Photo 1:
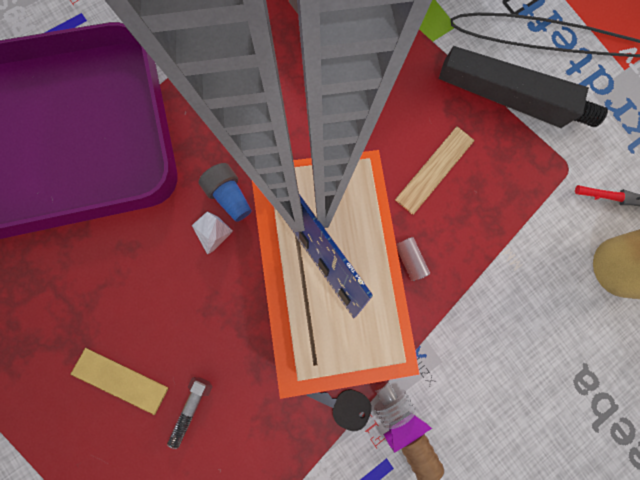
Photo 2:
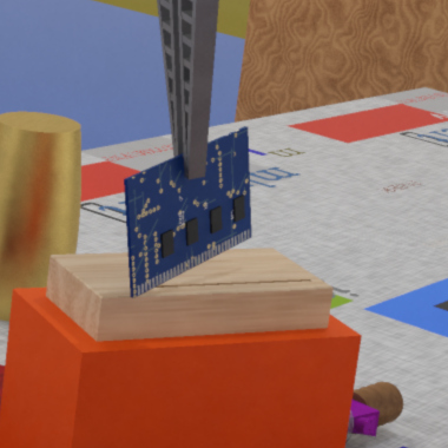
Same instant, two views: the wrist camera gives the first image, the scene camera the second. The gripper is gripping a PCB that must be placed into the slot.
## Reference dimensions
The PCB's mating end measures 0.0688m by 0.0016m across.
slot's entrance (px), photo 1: [304, 286]
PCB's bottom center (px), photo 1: [308, 252]
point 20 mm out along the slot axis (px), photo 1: [305, 283]
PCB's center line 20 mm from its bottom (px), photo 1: [308, 236]
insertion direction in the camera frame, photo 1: [-0.07, 0.16, 0.98]
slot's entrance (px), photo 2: [230, 283]
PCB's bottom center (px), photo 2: [193, 266]
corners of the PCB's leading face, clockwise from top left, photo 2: [132, 296], [246, 238], [249, 238], [136, 297]
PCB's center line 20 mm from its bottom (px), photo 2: [191, 215]
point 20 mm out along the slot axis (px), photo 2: [237, 231]
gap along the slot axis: 5.8 mm
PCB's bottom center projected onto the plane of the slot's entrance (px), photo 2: [191, 281]
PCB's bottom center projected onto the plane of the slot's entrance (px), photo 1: [308, 253]
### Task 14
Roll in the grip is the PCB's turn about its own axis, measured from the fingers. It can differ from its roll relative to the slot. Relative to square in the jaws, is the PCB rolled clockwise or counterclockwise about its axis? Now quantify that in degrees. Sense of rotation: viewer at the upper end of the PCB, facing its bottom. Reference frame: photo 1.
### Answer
counterclockwise, 27°
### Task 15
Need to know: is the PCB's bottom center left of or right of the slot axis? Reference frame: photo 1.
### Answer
right
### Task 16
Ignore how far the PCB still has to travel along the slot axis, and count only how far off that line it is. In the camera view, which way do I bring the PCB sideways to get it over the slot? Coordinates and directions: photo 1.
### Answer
To the left
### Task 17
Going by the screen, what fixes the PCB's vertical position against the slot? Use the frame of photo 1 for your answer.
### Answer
Bring it lower
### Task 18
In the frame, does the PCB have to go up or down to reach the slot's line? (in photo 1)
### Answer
It has to go down in the frame.
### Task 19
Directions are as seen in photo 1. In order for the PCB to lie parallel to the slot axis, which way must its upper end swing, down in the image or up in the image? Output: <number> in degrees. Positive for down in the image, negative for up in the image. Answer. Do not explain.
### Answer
10
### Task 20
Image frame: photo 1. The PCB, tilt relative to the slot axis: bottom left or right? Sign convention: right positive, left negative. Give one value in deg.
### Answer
2
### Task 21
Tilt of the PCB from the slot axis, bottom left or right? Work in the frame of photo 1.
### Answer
right
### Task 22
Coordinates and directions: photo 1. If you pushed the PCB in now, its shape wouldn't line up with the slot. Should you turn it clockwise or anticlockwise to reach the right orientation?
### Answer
Turn it clockwise.
